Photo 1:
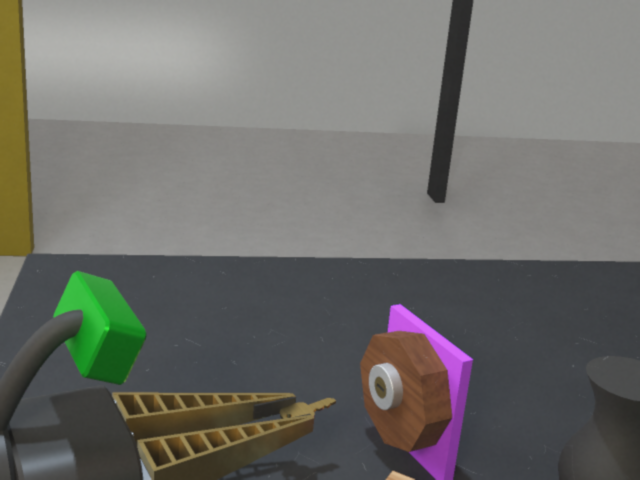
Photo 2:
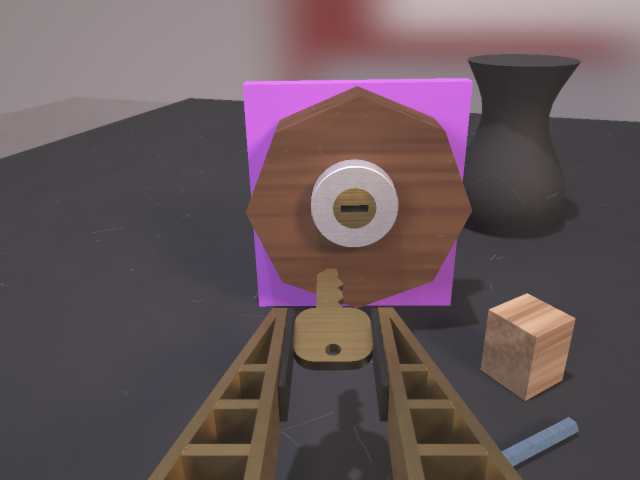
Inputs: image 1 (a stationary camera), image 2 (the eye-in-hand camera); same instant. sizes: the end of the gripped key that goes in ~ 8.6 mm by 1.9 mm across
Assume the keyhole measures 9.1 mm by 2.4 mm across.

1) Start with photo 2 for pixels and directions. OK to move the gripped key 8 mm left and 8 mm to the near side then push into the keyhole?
Not yet. That move goes the wrong way. Tilt the gripped key's rear end 8° to the near side, pivoting on its tip. Move the gripped key 8 mm right and 8 mm to the near side. Then guide it straight in.
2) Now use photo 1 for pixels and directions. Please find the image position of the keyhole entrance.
(380, 387)
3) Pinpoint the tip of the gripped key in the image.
(335, 400)
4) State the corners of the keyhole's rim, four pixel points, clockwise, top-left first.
(377, 382), (384, 389), (384, 392), (376, 385)
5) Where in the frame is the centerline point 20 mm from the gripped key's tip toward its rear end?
(308, 410)
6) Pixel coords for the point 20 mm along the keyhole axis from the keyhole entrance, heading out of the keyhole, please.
(354, 393)
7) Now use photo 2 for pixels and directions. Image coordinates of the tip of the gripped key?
(331, 271)
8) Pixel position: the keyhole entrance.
(354, 208)
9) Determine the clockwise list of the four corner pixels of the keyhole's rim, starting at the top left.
(341, 205), (368, 205), (368, 211), (341, 212)
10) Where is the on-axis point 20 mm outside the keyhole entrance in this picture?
(357, 232)
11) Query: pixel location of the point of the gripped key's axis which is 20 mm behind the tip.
(332, 316)
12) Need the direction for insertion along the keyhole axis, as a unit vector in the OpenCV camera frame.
[0.02, -0.42, 0.91]
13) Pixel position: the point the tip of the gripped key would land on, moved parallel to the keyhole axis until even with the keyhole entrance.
(331, 231)
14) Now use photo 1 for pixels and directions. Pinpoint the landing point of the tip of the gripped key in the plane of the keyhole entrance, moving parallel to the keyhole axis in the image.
(372, 392)
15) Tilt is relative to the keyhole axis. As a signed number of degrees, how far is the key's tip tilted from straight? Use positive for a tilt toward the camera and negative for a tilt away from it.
+5°
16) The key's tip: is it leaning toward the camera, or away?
toward
